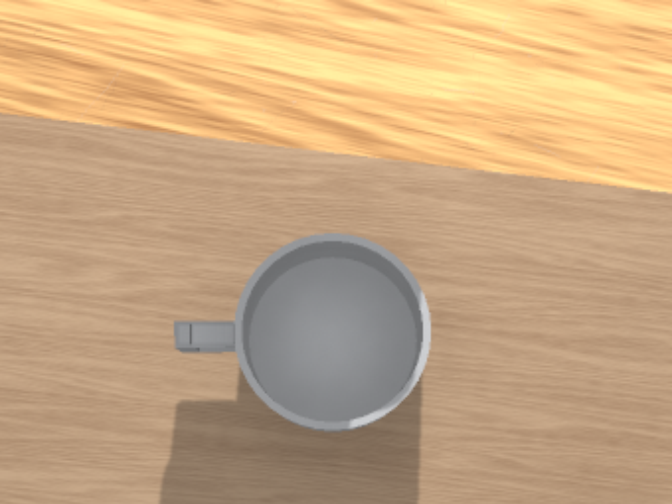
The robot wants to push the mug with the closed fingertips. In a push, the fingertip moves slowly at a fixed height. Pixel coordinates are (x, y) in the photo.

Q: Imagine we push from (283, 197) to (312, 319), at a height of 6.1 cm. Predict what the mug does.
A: It slides along with almost no turn.

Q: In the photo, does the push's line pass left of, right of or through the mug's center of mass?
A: Through it

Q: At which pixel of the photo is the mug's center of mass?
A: (320, 337)

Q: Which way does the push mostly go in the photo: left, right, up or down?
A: down
